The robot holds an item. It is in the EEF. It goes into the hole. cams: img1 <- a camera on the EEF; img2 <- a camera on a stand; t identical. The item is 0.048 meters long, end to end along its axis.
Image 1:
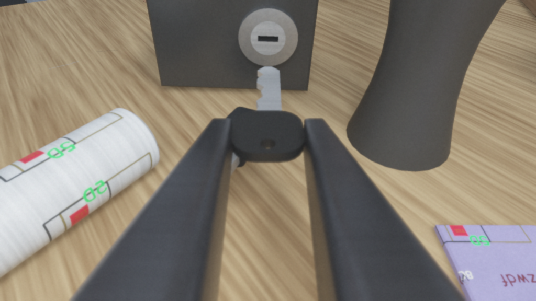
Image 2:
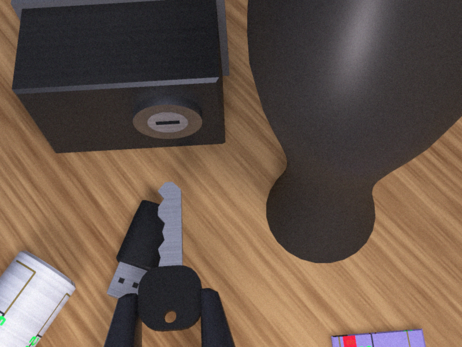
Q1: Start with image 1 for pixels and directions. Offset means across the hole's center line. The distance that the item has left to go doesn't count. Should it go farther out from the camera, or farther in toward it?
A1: Farther in toward the camera, 2.2 mm.
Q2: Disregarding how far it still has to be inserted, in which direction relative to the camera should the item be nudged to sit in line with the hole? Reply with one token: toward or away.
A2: toward
